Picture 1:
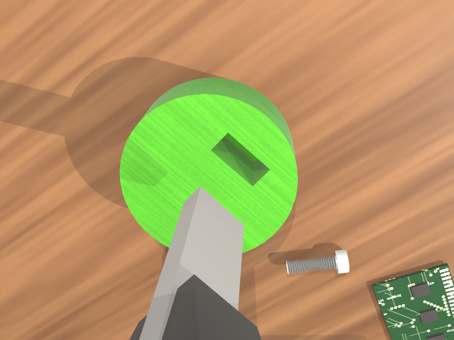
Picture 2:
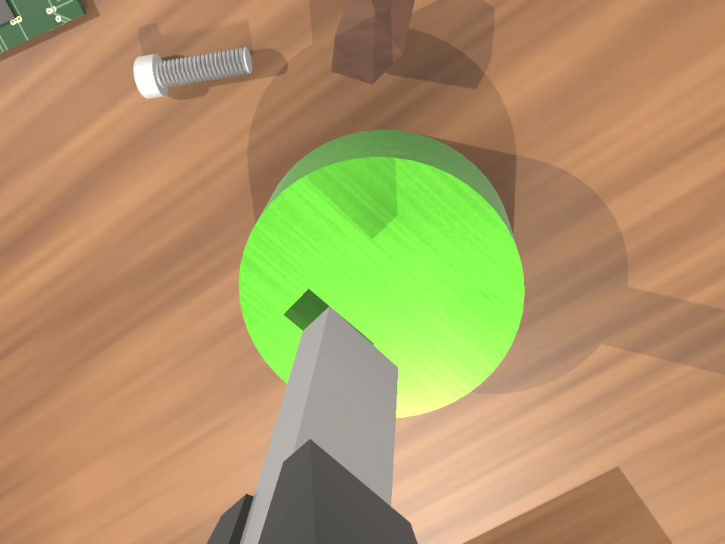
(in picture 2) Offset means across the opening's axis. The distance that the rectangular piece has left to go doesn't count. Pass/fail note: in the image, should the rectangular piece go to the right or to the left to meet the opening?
To the left
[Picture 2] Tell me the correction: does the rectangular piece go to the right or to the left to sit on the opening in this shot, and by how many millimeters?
To the left, 5.2 millimeters
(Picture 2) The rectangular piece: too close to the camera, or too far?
Too close
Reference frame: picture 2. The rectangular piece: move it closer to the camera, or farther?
Farther
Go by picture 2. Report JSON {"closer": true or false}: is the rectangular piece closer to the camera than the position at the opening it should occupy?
{"closer": true}
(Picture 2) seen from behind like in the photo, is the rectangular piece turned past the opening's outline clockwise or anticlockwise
clockwise
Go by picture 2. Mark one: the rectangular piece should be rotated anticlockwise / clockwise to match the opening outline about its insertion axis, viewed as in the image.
anticlockwise
